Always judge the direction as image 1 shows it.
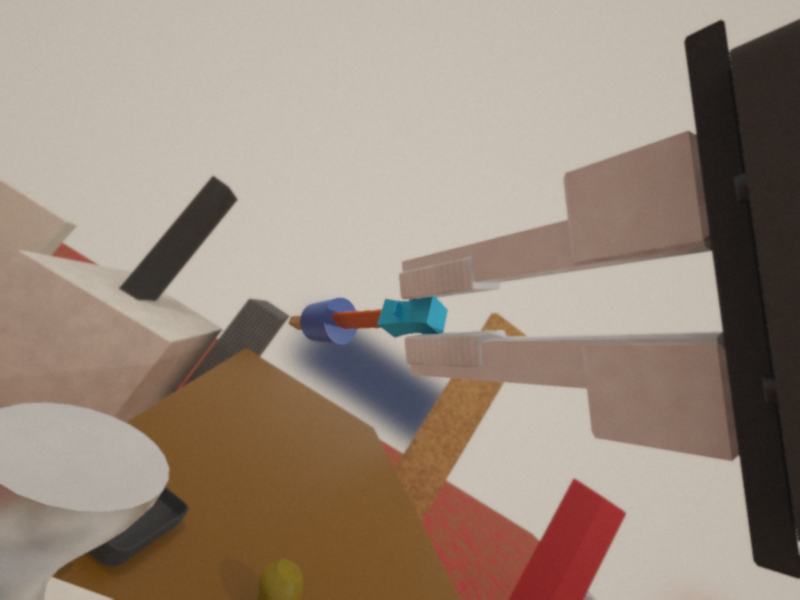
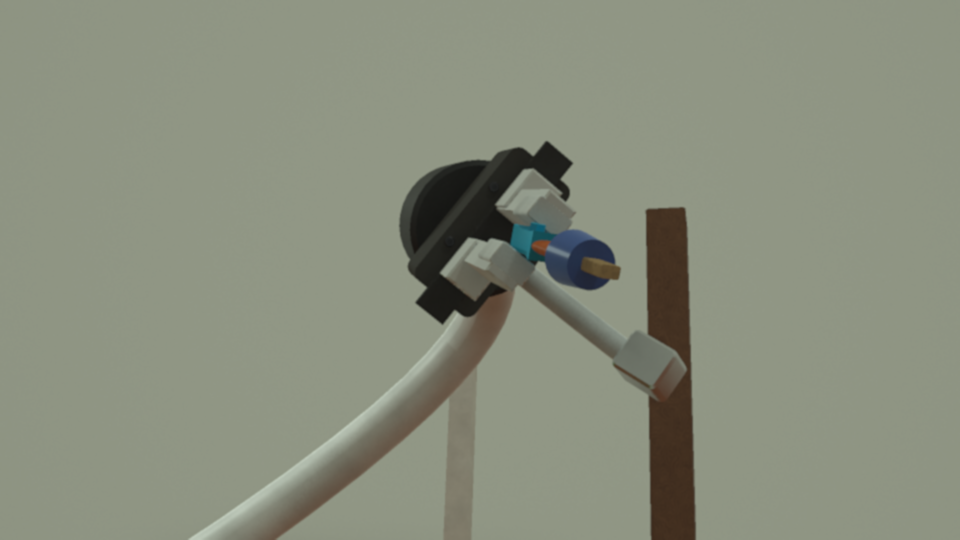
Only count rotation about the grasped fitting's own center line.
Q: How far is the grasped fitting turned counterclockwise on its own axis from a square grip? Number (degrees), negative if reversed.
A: -30

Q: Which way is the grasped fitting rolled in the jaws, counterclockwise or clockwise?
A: Clockwise
